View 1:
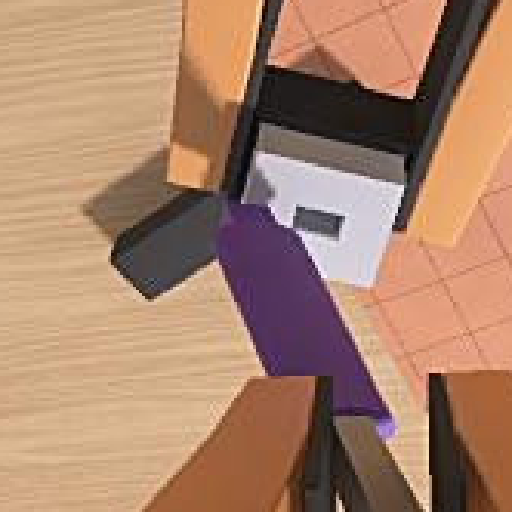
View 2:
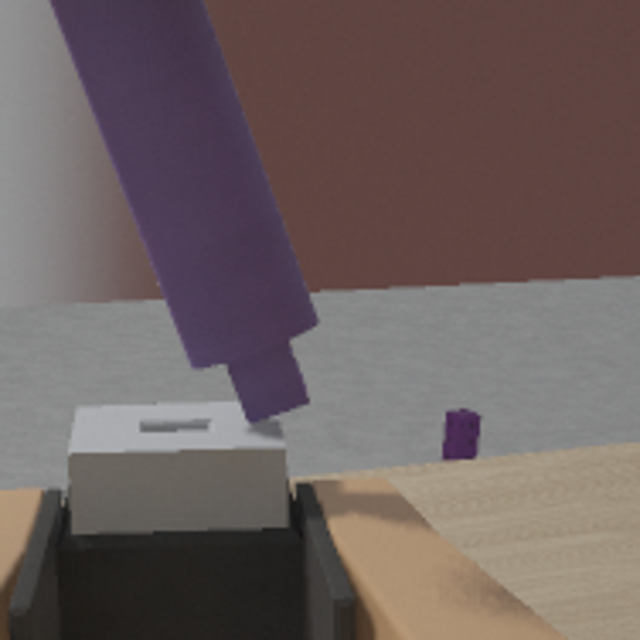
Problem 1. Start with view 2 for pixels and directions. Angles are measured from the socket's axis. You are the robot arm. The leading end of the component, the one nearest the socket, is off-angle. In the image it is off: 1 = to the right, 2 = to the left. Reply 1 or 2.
1
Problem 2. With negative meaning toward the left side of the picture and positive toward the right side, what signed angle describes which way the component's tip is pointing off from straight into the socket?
+19.0°
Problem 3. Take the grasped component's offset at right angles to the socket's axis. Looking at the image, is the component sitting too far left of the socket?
No
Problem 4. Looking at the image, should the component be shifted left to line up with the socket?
Yes
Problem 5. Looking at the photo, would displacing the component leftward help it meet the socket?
Yes
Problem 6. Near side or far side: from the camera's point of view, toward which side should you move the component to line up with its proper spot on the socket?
Near side
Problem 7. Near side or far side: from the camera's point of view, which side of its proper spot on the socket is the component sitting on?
Far side
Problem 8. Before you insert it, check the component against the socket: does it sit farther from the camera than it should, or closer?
Farther
